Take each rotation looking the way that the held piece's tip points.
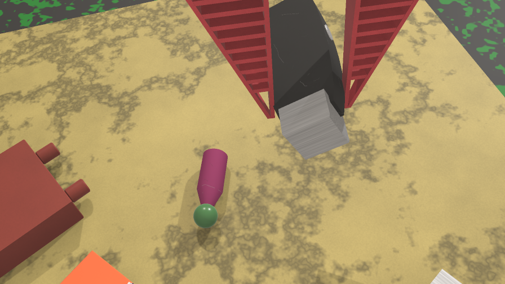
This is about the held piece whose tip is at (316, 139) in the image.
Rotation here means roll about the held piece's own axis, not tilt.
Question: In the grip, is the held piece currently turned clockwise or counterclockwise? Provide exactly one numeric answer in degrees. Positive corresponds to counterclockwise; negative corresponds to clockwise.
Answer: -27
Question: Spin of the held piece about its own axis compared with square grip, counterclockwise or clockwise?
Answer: Clockwise
